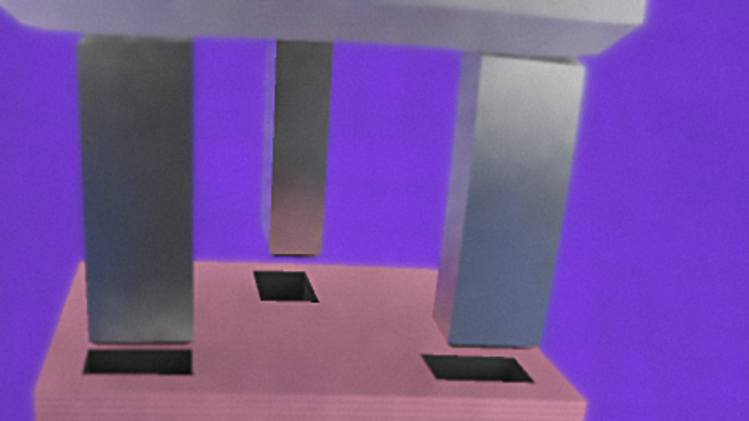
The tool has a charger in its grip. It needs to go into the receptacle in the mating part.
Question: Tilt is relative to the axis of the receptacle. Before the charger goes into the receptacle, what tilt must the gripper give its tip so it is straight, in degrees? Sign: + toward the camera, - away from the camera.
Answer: +6°
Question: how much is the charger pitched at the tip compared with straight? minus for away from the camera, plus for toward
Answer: -6°
